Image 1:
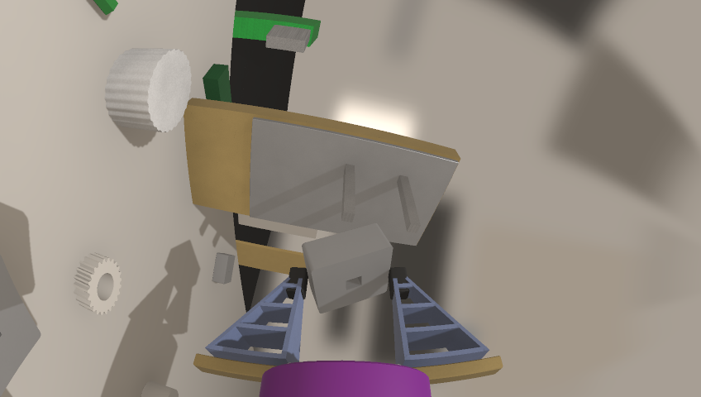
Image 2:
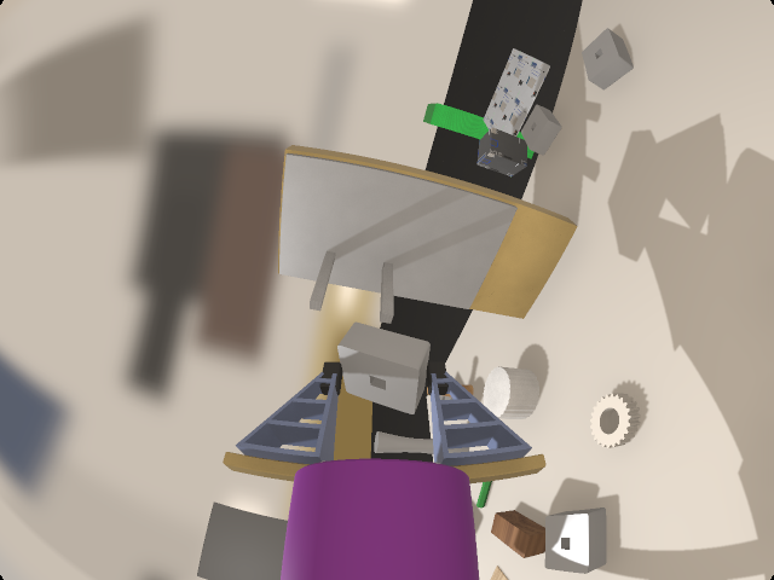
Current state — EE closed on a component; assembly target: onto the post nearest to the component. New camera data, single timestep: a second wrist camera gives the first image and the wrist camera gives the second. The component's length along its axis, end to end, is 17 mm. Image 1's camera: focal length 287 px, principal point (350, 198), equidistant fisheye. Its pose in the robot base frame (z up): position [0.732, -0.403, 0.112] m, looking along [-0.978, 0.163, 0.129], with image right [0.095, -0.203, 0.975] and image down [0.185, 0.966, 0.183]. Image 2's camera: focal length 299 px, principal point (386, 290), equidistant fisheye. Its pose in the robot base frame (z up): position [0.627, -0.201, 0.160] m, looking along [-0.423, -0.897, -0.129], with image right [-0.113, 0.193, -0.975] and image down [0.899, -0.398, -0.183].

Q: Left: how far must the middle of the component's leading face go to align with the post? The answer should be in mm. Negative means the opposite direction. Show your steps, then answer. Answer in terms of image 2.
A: Leading end at (391, 357), post at (386, 318)
Gap along the axis ≈ 30.7 mm
Pushed straight on, it lands at (391, 317)
Its miss has a component of 4.5 px right
Scale that way ≈ 1.72 px/mm
Offset = 4.5 / 1.72 = 2.6 mm
=> 2.6
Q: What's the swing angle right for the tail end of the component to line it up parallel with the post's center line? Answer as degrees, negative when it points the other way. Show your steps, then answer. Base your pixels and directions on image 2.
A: Leading end at (391, 357)
10 mm back along its center line: (383, 372)
If it were straight, that would be at (391, 373)
The difference has a component of 7.6 px left
At about 2.06 px/mm, that's 7.6 / 2.06 = 3.7 mm
Its tail end leans asin(3.7 / 10) = 22° that way, so its leading end points right
=> 22
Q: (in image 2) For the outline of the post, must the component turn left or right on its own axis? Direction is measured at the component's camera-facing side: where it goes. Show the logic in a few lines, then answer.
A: Across its leading end, its midline runs from (356, 347) to (427, 368)
Matched to the post, that would run from (357, 341) to (425, 373)
So it's rolled about 14° left
=> right
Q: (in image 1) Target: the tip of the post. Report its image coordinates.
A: (348, 217)
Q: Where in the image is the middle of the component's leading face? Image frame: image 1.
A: (341, 258)
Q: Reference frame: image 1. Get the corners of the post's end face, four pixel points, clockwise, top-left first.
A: (343, 212), (354, 214), (352, 222), (341, 220)
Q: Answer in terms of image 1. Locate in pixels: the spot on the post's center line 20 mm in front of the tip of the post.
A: (347, 241)
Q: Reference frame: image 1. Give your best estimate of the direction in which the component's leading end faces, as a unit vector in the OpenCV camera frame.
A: [-0.36, -0.58, 0.73]
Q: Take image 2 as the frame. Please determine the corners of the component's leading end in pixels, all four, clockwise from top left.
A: (353, 320), (430, 341), (424, 390), (359, 369)
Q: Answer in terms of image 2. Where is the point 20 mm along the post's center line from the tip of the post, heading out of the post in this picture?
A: (386, 344)
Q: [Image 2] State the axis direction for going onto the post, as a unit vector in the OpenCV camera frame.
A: [0.01, -0.61, 0.79]
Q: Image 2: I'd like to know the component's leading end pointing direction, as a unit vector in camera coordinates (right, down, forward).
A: [0.38, -0.56, 0.74]
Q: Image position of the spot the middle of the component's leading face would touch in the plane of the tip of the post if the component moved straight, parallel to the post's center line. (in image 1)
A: (343, 219)
